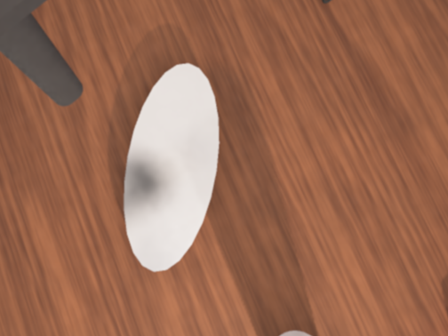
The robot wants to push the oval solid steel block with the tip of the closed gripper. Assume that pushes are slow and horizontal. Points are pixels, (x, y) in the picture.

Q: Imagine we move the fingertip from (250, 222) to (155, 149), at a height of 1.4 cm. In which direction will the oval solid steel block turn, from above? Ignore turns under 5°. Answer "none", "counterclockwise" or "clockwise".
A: none
